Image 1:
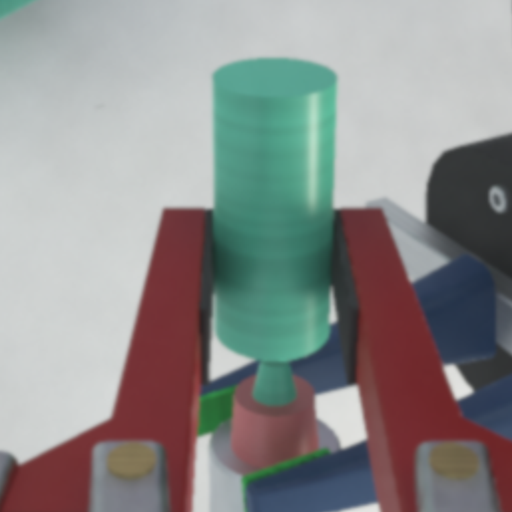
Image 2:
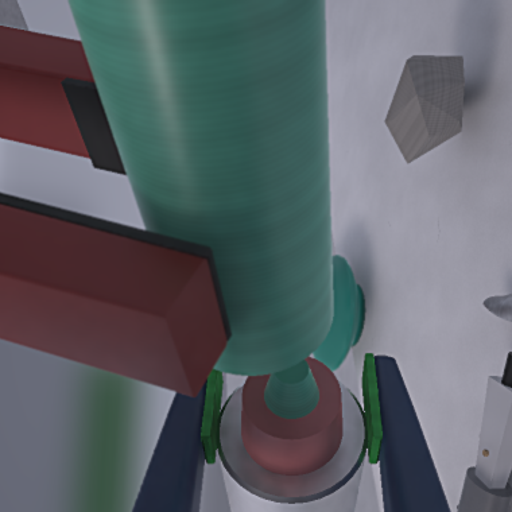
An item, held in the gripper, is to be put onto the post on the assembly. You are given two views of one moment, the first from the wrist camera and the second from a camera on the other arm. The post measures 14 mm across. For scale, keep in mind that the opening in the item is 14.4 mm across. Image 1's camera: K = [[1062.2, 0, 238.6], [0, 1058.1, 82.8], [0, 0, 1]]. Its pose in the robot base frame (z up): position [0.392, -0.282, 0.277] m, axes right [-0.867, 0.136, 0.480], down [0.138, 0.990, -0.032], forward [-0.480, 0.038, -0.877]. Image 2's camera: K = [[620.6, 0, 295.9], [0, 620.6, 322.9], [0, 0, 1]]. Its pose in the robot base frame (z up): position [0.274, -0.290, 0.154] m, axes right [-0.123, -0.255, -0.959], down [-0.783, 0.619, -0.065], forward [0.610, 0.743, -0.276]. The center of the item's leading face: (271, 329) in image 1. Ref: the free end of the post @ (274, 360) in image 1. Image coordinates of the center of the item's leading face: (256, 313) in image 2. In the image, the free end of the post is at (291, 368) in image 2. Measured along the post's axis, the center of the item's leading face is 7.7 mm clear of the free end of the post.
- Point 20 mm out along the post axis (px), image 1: (274, 241)
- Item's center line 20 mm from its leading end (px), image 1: (273, 208)
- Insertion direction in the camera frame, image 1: [0.01, 0.96, 0.26]
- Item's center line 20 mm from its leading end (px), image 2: (230, 165)
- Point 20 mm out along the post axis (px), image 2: (290, 249)
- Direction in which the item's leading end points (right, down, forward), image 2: [0.06, 0.63, 0.78]
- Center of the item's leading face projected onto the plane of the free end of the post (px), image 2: (259, 353)
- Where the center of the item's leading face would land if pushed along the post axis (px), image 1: (271, 375)

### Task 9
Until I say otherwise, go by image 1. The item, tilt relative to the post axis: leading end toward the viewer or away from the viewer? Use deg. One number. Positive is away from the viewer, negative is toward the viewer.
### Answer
4

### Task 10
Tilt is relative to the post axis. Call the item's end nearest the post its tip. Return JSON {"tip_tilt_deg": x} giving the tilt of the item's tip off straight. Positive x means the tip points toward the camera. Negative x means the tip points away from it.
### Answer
{"tip_tilt_deg": -4}

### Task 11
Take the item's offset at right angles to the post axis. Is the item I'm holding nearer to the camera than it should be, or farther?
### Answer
It's nearer than it should be.

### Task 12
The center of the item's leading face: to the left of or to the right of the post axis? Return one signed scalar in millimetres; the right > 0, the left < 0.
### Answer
-0.5

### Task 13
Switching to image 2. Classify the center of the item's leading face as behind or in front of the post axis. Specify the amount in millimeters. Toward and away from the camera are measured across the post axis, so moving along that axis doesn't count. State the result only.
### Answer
2.5 mm behind

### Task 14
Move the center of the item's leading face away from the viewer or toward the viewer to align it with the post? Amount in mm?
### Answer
2.5 mm toward
